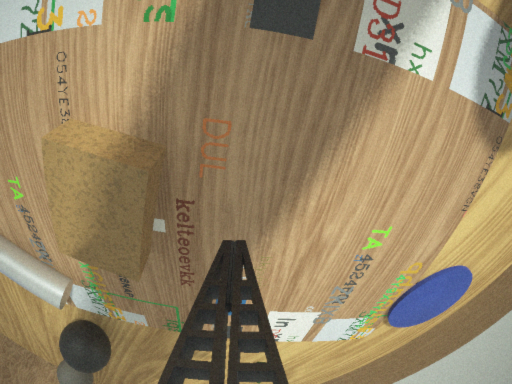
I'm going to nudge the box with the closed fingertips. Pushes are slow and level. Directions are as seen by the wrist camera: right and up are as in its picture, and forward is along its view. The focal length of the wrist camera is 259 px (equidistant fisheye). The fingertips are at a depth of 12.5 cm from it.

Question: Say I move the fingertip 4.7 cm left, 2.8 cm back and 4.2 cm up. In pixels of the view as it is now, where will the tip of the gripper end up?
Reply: (118, 155)

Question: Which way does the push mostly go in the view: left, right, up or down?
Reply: left

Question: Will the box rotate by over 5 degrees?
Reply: Yes.
